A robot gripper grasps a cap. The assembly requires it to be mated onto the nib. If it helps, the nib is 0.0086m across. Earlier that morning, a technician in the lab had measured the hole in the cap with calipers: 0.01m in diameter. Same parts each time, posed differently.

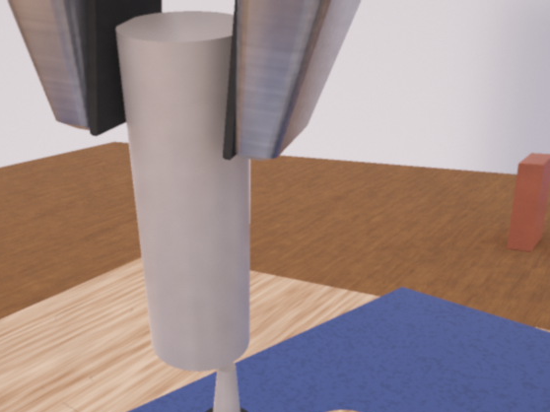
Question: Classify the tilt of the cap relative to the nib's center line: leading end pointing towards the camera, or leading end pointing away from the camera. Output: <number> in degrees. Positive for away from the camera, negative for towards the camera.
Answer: +4
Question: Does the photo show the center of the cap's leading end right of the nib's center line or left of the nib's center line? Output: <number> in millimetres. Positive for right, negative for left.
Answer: -3.6
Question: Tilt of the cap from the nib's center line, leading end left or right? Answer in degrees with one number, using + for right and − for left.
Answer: +1
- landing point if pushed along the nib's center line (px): (201, 356)
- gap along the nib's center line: 3.0 mm

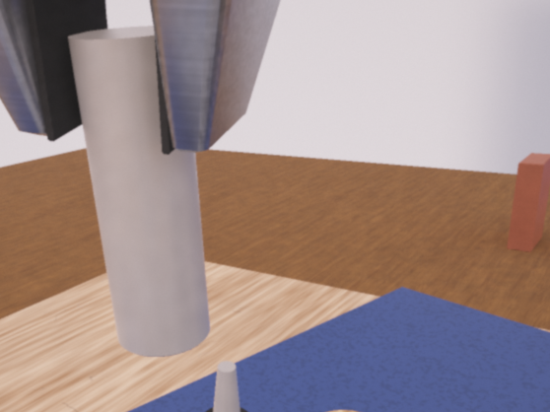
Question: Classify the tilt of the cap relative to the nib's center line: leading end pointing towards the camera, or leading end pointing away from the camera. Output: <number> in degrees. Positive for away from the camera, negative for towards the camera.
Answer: -4
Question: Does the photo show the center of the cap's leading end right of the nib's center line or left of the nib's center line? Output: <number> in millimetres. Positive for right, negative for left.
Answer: -8.8
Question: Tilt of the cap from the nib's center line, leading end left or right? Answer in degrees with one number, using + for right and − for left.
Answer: +3
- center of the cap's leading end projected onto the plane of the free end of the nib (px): (164, 336)
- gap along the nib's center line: 0.7 mm

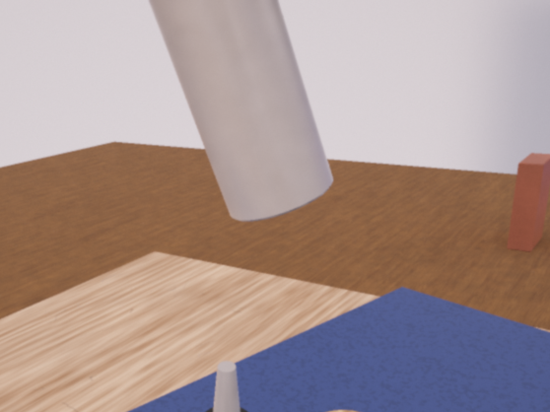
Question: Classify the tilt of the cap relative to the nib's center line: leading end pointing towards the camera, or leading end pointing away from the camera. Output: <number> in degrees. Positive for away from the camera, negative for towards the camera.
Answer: -6
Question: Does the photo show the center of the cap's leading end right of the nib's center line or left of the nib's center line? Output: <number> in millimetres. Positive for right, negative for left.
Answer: +6.7
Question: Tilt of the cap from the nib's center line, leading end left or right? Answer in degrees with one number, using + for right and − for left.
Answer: +21
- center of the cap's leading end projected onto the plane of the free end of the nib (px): (274, 344)
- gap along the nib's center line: 23.1 mm

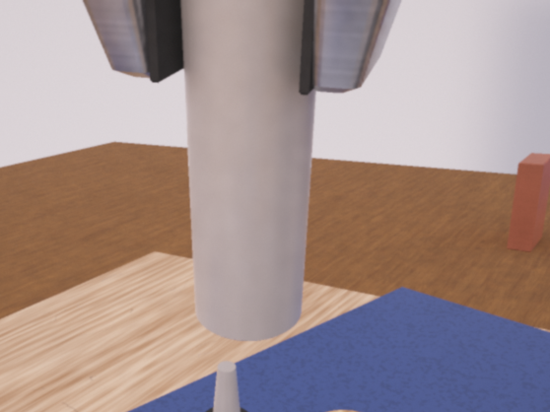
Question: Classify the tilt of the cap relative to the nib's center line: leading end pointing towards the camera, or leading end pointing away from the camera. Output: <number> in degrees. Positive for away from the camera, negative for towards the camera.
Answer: +3
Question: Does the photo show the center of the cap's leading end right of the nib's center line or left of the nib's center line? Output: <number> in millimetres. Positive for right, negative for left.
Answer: +2.8
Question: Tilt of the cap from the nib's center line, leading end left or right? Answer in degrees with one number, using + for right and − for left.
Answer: +1
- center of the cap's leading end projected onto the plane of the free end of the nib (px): (246, 371)
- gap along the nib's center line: 10.1 mm

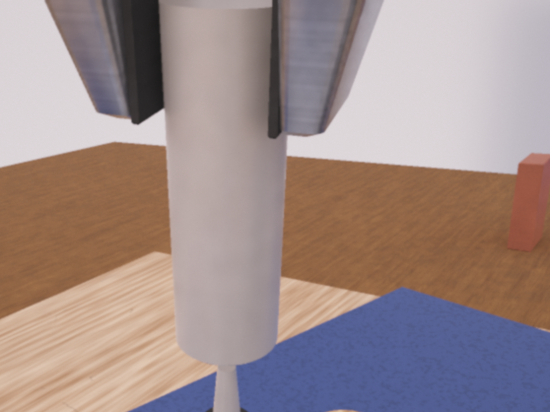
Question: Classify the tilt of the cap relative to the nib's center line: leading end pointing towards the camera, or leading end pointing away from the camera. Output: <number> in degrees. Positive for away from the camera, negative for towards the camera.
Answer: 0
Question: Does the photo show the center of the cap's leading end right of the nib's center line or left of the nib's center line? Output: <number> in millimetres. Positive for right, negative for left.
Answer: 0.0
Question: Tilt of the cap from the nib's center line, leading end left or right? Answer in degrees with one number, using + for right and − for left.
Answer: 0
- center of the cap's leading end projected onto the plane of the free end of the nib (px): (226, 366)
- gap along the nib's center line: 5.2 mm
